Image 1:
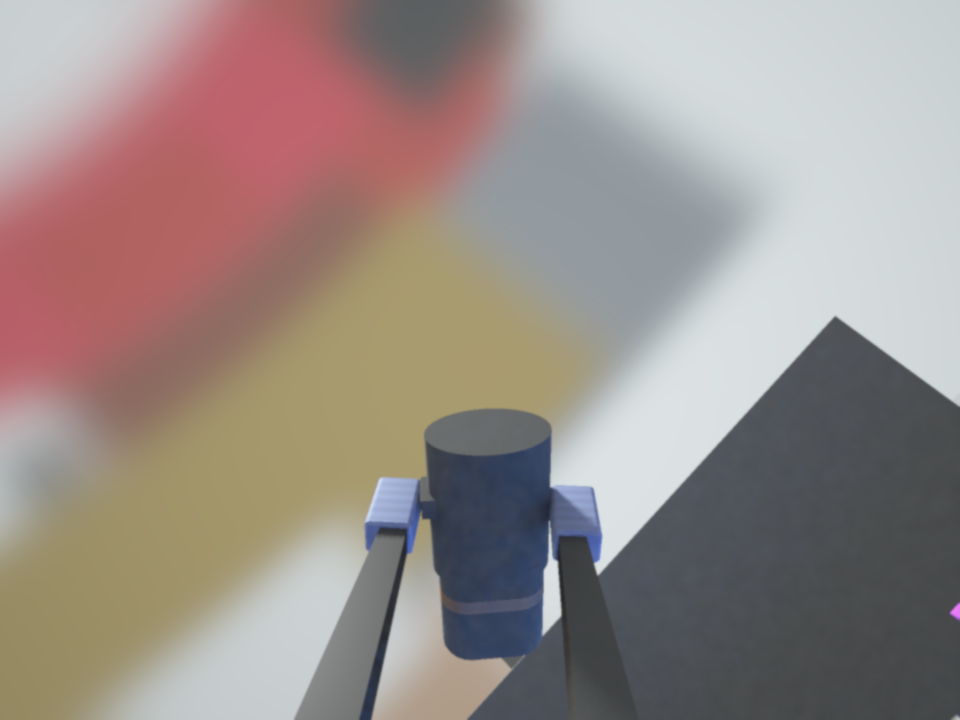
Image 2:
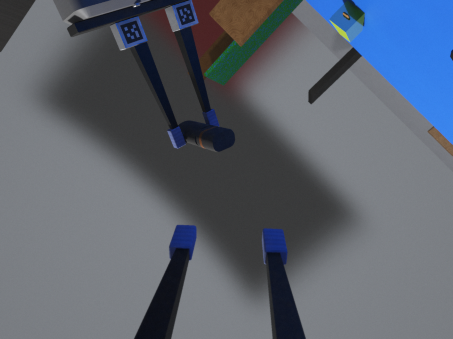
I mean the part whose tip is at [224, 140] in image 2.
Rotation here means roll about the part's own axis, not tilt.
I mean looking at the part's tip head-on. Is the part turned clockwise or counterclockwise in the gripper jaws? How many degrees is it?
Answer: Clockwise, 8 deg
